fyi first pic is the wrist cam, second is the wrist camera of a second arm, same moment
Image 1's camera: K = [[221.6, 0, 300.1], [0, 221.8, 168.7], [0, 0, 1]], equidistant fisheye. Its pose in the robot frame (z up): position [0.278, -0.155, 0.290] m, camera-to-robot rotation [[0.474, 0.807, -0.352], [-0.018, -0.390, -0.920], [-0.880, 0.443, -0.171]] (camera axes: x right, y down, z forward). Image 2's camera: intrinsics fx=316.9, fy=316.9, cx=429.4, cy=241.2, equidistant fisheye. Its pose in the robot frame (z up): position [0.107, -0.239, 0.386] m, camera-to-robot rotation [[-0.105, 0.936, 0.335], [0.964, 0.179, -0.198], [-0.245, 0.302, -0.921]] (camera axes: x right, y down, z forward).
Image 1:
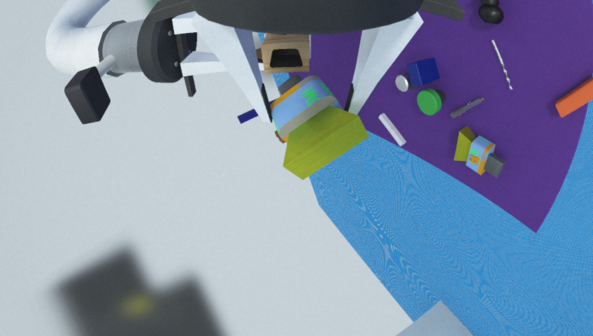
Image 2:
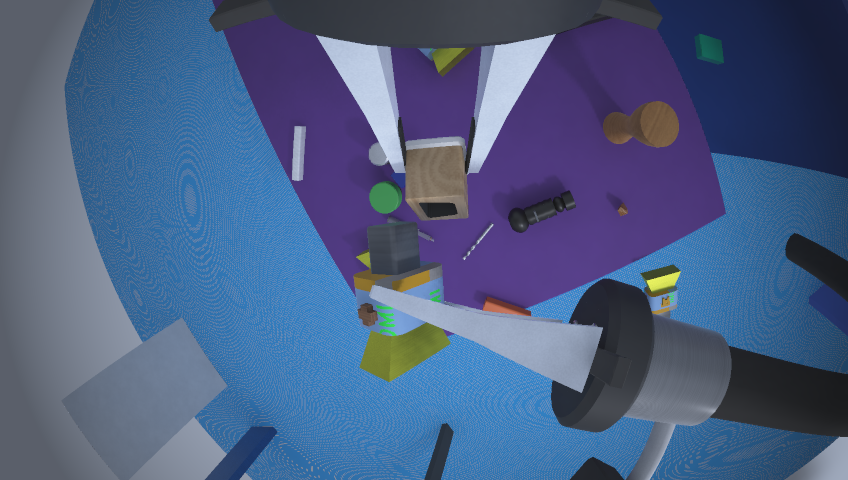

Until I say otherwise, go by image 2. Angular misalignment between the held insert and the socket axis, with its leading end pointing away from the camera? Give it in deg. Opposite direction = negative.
-19
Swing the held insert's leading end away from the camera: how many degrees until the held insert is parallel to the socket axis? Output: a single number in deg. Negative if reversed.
+19
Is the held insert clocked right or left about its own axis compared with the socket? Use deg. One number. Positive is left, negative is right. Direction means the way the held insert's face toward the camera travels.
+30
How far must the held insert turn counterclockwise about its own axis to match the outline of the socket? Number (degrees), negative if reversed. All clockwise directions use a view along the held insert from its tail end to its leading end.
-30
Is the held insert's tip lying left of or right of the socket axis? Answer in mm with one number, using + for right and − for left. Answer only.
-23.2
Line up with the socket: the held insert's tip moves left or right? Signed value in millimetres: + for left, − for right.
-23.2
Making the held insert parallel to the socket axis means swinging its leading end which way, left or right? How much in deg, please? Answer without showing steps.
4 degrees right
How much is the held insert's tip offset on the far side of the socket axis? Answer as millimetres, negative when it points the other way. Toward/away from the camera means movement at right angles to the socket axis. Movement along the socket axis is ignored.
+8.7
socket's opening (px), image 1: [285, 58]
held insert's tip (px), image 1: [291, 86]
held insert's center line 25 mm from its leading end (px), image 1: [300, 102]
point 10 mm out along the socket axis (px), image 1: [284, 63]
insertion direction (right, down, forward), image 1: [0.02, -0.81, 0.59]
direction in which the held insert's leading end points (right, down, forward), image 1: [-0.32, -0.76, 0.56]
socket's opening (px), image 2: [439, 209]
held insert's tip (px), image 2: [394, 223]
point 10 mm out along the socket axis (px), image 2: [440, 229]
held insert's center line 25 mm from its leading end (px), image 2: [398, 270]
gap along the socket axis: 4.9 mm
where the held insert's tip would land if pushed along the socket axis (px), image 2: [394, 214]
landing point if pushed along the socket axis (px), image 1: [291, 83]
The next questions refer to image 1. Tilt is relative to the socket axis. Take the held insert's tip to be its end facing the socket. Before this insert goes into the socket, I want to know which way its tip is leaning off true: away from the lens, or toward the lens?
Away from the lens
